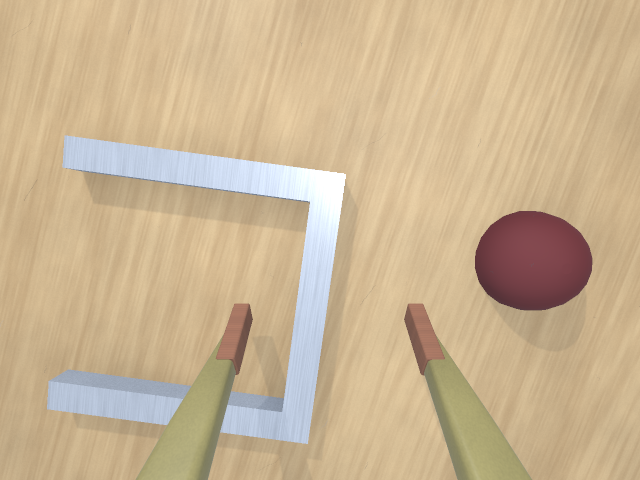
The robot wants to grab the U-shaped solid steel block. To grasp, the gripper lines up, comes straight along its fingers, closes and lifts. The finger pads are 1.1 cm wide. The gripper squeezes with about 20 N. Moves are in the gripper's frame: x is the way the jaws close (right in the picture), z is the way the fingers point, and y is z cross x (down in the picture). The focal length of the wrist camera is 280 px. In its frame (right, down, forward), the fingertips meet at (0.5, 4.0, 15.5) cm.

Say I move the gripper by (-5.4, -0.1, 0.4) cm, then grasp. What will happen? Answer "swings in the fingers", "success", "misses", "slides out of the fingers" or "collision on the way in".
collision on the way in

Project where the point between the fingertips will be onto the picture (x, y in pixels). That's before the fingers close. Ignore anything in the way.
(231, 303)
